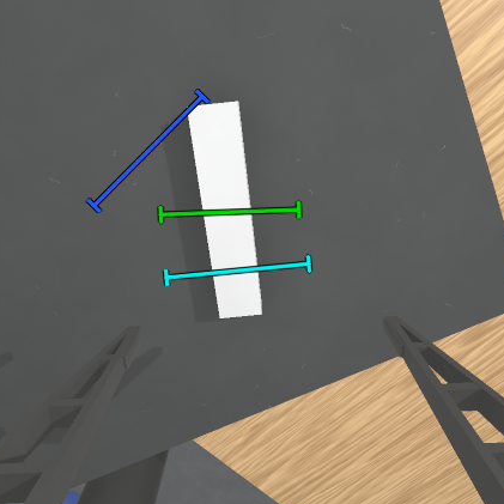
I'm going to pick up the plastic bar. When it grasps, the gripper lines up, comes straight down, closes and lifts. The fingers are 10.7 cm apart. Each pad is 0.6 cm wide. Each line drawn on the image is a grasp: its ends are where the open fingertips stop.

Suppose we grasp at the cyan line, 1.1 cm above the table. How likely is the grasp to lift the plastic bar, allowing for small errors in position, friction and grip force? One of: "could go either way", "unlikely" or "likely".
likely
